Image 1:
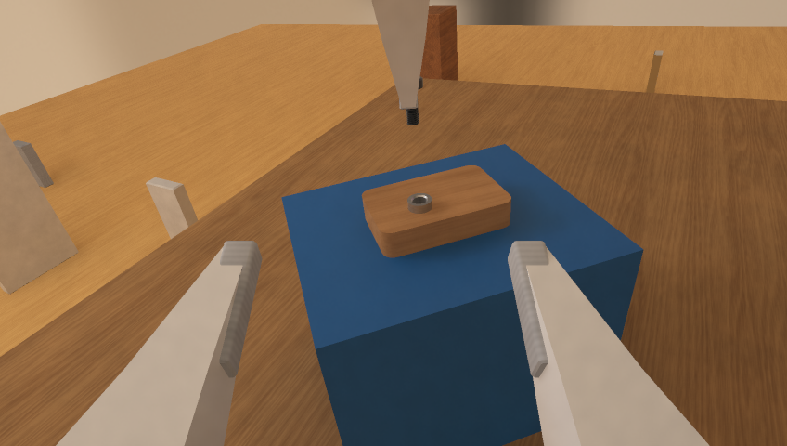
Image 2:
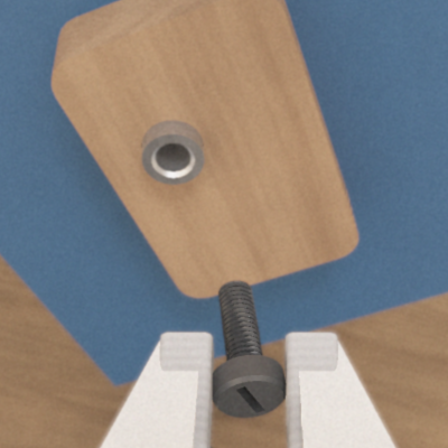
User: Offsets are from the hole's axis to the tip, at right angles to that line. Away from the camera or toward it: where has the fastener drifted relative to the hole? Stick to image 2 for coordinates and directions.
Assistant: Toward it
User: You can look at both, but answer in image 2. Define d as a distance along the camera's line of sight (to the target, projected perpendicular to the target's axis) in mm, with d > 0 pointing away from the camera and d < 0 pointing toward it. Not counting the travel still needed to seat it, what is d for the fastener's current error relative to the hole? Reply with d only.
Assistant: -0.6
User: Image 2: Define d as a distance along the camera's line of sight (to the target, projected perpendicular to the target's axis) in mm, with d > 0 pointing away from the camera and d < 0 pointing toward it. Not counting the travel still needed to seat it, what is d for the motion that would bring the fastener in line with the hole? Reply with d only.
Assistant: 0.6
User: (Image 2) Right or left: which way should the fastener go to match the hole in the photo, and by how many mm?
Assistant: Left, 10.1 mm
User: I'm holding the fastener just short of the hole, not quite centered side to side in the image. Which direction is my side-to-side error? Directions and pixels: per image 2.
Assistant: Rightward.
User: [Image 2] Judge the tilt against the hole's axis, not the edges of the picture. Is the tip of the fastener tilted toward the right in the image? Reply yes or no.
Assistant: no
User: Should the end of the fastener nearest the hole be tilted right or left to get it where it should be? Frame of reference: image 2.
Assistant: right
